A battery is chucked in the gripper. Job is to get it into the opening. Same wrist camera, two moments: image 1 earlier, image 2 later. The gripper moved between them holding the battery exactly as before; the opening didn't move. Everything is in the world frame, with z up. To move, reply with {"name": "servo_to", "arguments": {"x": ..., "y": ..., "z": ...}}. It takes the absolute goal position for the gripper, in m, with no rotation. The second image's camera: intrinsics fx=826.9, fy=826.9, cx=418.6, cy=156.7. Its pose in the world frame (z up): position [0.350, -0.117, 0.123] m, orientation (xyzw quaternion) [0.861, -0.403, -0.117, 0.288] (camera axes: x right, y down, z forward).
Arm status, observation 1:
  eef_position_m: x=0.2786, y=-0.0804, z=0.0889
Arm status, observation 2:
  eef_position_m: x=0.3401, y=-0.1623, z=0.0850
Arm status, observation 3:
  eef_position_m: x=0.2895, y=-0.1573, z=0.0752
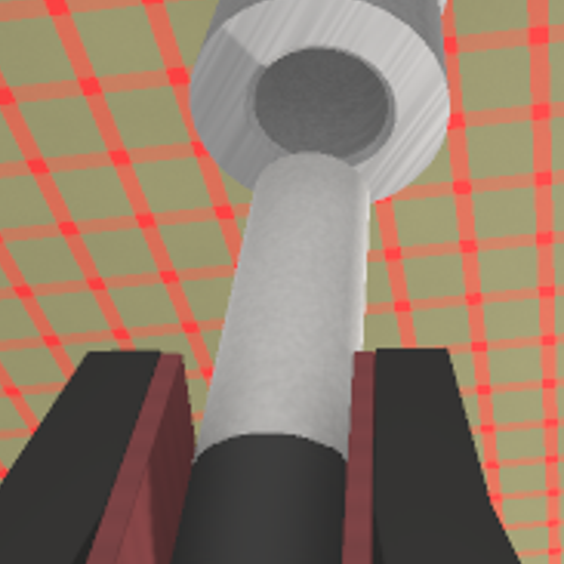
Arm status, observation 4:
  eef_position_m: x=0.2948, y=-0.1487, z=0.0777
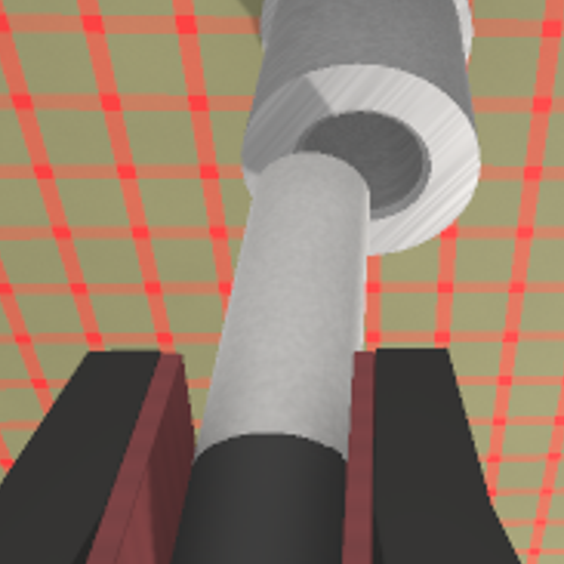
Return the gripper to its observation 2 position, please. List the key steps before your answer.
Now at x=0.2948, y=-0.1487, z=0.0777
Move by x=0.0453, y=-0.0136, z=0.0073
x: 0.2948 + 0.0453 = 0.3401
y: -0.1487 - 0.0136 = -0.1623
z: 0.0777 + 0.0073 = 0.0850
So: {"name": "servo_to", "arguments": {"x": 0.3401, "y": -0.1623, "z": 0.0850}}

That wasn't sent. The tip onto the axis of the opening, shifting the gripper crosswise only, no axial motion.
{"name": "servo_to", "arguments": {"x": 0.2994, "y": -0.1526, "z": 0.0777}}
